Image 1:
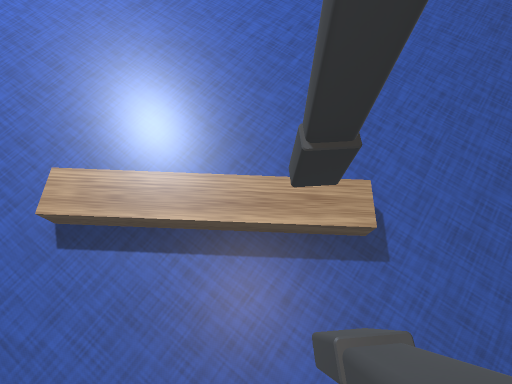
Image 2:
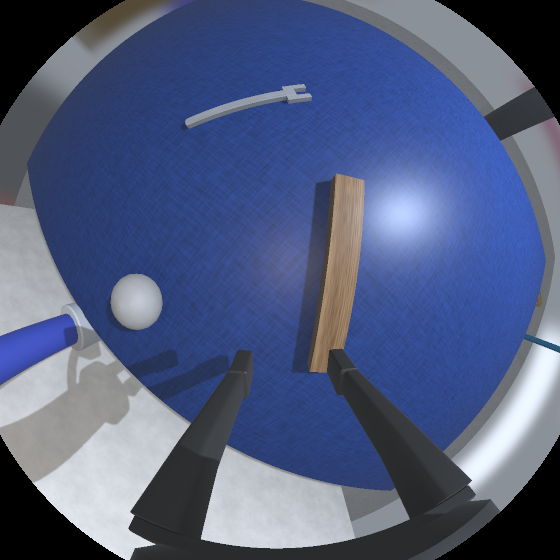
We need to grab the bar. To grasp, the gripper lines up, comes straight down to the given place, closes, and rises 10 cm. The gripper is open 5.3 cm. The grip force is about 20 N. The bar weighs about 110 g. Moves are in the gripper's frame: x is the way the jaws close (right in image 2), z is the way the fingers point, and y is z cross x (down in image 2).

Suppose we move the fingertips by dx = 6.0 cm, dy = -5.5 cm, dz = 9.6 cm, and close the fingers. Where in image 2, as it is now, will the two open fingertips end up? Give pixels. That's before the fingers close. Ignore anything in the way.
[315, 275] and [358, 275]

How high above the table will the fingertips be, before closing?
0.6 cm

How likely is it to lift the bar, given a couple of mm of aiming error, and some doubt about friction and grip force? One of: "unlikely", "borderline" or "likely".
likely
